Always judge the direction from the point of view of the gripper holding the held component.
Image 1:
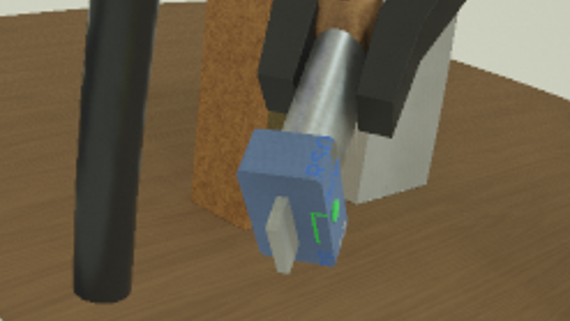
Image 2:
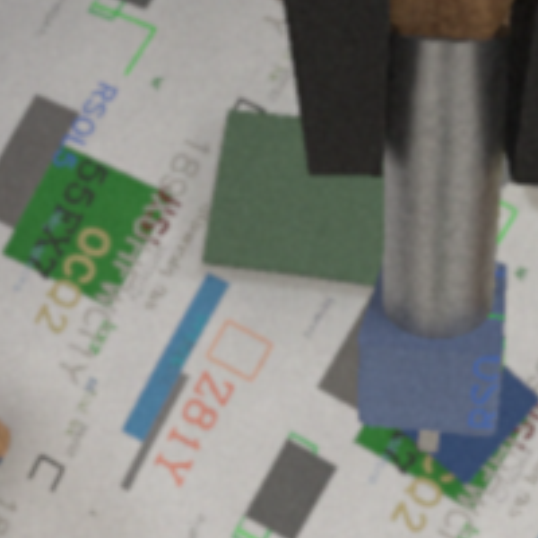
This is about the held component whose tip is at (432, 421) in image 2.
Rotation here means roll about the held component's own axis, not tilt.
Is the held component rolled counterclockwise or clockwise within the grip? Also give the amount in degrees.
Clockwise, 8°
